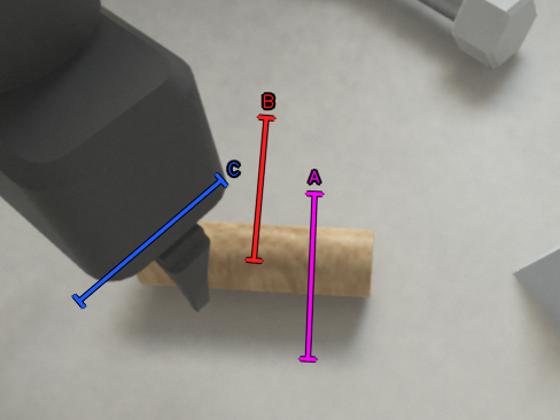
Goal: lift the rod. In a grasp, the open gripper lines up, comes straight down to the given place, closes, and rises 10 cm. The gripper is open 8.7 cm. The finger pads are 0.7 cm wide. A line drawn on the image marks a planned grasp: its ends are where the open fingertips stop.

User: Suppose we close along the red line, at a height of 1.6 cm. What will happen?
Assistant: A finger hits the rod on the way in.
